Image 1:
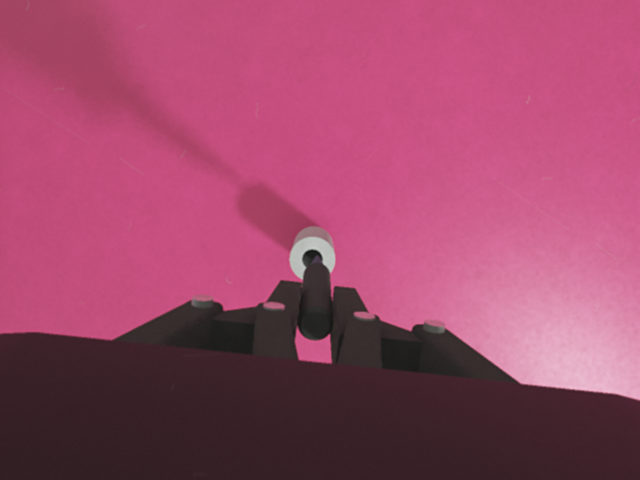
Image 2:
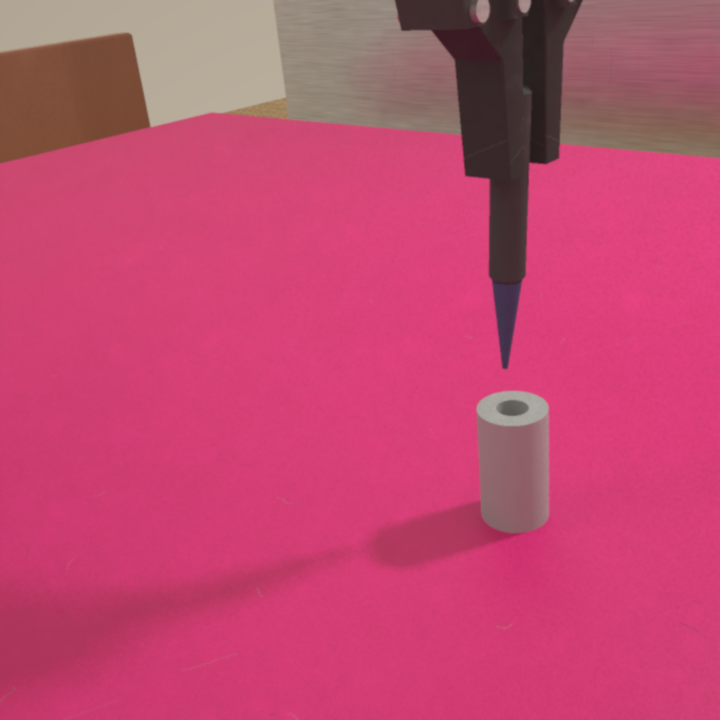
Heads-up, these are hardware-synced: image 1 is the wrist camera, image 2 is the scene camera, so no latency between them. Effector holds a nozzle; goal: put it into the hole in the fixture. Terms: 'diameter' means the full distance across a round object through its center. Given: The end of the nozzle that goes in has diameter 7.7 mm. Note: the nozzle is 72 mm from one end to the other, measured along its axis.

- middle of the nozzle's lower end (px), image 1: [317, 257]
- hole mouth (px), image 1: [312, 259]
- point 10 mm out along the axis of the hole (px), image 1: [312, 264]
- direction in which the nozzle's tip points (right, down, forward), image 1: [0.00, -0.20, 0.98]
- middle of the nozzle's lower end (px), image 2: [505, 367]
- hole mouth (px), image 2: [512, 407]
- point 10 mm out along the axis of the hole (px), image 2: [511, 374]
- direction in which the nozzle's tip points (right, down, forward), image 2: [0.06, 0.88, 0.46]
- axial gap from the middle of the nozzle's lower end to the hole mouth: 10 mm
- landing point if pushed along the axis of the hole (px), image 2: [506, 402]
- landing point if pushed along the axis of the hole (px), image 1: [317, 252]
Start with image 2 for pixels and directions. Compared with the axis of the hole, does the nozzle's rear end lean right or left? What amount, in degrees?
right, 2 deg
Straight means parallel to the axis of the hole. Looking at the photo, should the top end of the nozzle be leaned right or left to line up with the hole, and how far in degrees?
Left, 2°
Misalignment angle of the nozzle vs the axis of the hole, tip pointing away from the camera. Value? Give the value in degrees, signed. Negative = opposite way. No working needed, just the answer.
1
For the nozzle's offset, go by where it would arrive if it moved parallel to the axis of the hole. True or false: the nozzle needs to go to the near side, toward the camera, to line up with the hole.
True
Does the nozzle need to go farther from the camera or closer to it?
Closer to the camera, by 3 mm.
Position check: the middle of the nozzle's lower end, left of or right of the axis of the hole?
left
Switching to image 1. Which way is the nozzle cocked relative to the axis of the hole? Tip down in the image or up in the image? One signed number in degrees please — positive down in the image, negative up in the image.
-3
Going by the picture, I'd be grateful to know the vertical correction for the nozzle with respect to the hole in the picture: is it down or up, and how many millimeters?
Down, 3 mm
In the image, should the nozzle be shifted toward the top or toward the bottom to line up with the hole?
Toward the bottom
